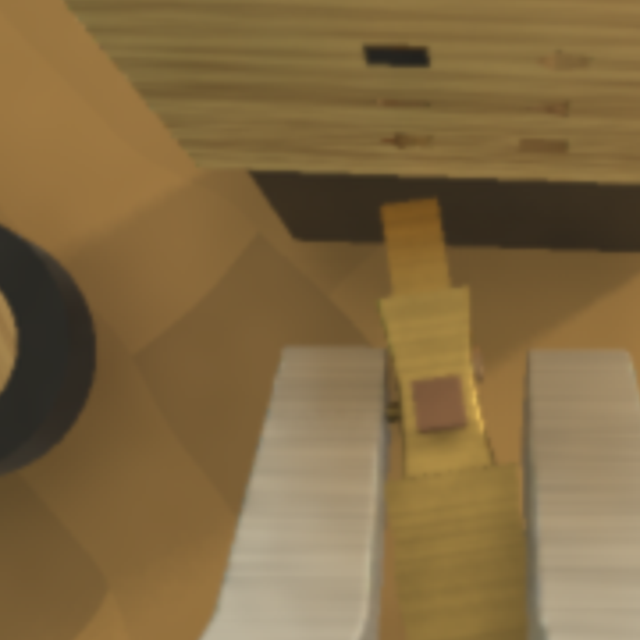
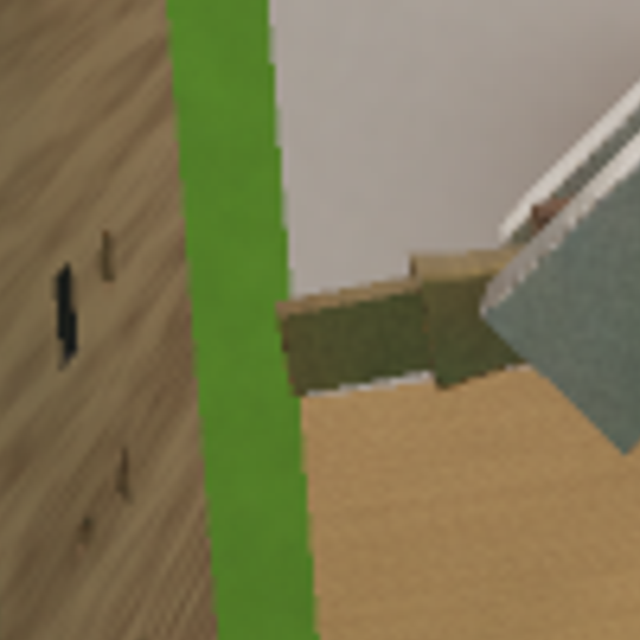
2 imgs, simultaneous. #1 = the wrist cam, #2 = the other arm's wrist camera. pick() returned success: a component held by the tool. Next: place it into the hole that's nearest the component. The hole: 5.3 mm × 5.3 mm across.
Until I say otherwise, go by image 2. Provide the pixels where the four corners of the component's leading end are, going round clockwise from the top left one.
(274, 301), (278, 316), (293, 398), (288, 381)
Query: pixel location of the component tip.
(283, 349)
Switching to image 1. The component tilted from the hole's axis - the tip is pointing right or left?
left
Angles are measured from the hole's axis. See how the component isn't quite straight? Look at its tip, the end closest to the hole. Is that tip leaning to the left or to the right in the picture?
Left
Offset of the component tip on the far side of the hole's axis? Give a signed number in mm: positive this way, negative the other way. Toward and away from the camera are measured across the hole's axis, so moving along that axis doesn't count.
2.9
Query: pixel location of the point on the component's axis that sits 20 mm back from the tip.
(444, 443)
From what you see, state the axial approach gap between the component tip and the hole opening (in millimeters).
12.0
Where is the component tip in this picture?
(409, 210)
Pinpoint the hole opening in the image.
(396, 56)
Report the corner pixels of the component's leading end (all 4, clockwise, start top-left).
(380, 205), (436, 197), (437, 214), (383, 222)
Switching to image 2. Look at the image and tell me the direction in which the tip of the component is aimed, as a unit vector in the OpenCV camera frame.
[-0.98, 0.18, -0.10]
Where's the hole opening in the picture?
(66, 314)
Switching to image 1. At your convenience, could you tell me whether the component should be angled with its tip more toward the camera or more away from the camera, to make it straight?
Toward
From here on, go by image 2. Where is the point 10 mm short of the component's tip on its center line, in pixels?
(456, 316)
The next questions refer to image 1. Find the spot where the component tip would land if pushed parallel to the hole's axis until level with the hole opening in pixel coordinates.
(414, 68)
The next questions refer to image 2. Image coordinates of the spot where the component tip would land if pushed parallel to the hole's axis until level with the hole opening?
(75, 361)
